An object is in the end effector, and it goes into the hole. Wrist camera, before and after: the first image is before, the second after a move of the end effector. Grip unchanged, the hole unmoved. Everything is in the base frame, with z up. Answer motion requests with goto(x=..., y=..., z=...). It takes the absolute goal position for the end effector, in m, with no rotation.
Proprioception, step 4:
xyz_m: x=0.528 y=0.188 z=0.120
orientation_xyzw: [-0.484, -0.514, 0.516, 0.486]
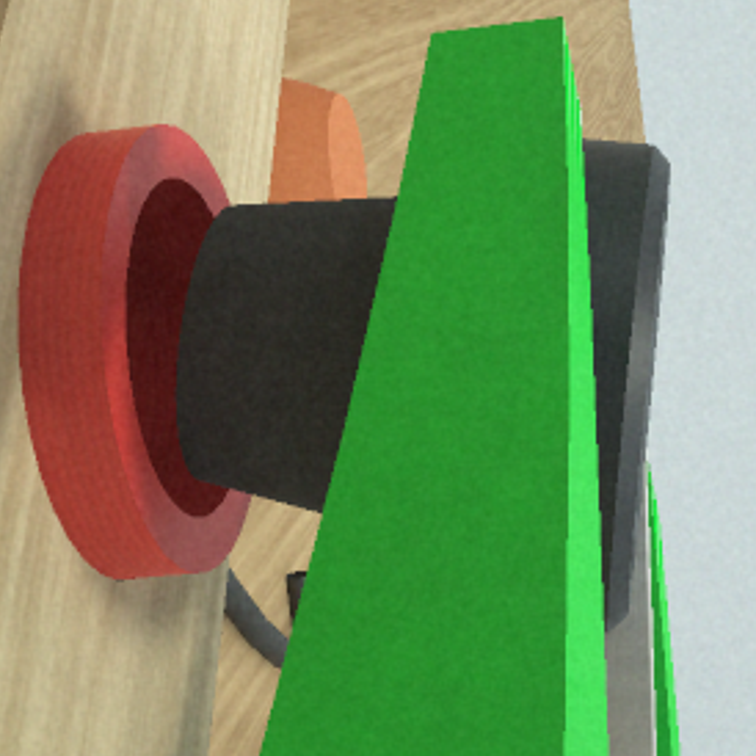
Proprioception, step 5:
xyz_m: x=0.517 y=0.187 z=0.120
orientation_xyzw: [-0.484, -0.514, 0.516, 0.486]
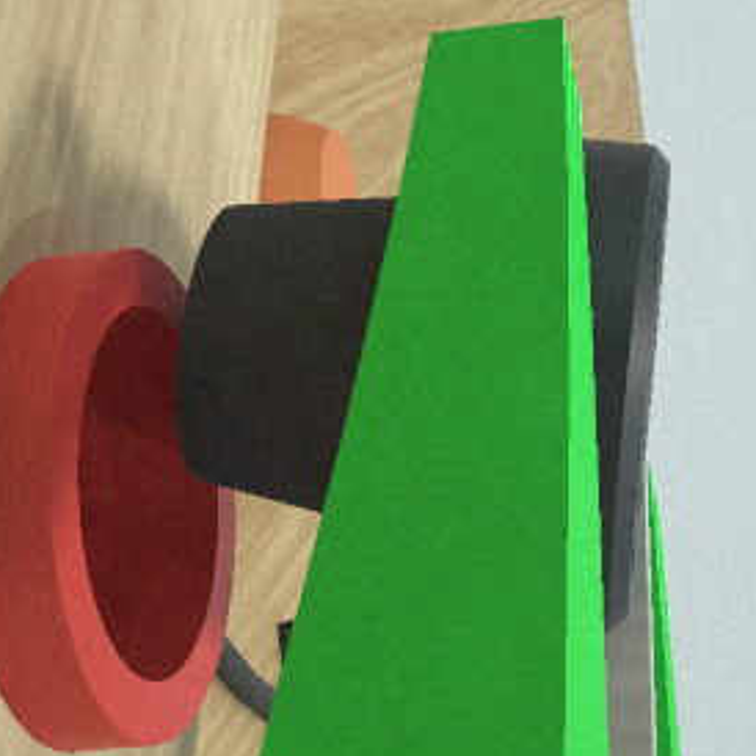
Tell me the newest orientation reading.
[-0.484, -0.514, 0.516, 0.486]
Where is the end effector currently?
x=0.517 y=0.187 z=0.120
